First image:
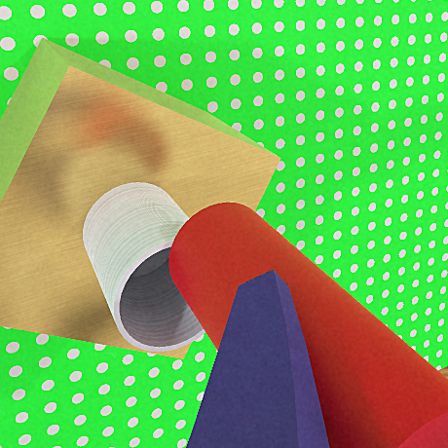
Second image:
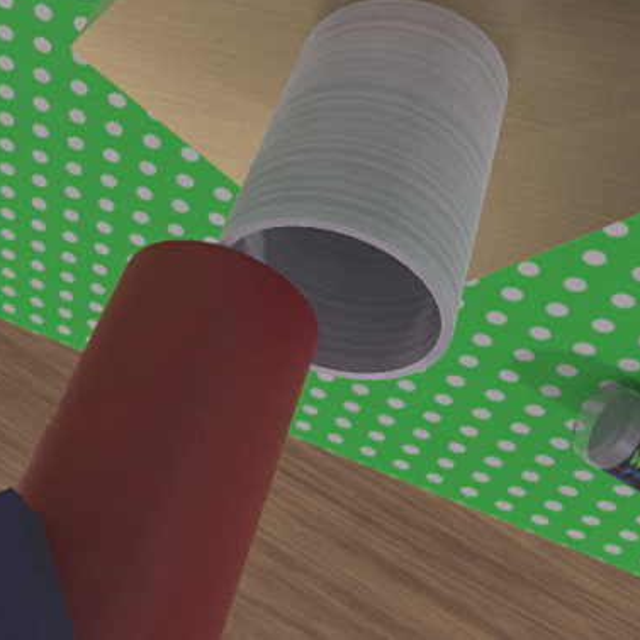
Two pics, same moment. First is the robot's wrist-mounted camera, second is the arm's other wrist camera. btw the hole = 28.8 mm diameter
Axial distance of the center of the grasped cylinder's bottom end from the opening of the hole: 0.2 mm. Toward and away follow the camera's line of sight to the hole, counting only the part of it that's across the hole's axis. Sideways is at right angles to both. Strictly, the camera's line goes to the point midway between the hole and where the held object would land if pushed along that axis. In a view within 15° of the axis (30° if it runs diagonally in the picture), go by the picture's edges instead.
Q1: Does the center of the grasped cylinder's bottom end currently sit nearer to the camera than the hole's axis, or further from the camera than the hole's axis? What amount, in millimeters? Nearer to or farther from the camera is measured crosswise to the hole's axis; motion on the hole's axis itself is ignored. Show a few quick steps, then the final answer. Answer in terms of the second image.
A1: The second image: tip at (217, 309), hole at (324, 303)
The first image: tip at (220, 252), hole at (174, 296)
Let g be the gap along the axis, d the offset away from the second image's camera, and s the offset to the right in the second image
s ≈ -12.8 mm
In the second image it looks 5.6 mm out along the axis: 0.8 g + 0.6 d + 0.04 s = 5.6
In the first image it looks -2.7 mm out along the axis: 0.57 g - 0.74 d - 0.35 s = -2.7
Solving: g = 0.2 mm, d = 9.9 mm
Final answer: Further, 9.9 mm
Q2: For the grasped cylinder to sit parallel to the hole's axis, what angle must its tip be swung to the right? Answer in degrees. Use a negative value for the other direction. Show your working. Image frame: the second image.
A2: Tip at (217, 309)
30 mm back along its center line: (141, 495)
If it were straight, that would be at (140, 494)
The difference has a component of 0.6 px to the right
At about 8.31 px/mm, that's 0.6 / 8.31 = 0.1 mm
Its back end leans asin(0.1 / 30) = 0° that way
Final answer: 0
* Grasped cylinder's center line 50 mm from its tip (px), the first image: (314, 360)
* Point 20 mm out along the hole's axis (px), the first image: (200, 338)
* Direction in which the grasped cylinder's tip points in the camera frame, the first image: [-0.48, -0.19, 0.86]
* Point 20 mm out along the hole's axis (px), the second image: (281, 431)
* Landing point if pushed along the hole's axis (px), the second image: (218, 308)
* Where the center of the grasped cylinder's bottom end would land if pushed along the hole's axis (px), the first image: (219, 251)
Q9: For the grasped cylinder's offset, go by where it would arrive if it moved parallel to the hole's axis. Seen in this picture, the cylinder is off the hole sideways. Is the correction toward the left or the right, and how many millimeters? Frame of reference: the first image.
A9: Toward the left, 16.0 mm
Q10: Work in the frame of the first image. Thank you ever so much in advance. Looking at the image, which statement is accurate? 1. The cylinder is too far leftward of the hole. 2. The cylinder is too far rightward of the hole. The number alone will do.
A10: 2
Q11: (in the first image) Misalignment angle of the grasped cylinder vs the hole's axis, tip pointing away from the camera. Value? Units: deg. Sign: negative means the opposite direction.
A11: 0
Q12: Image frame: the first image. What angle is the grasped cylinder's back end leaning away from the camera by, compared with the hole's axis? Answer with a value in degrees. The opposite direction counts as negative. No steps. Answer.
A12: 0
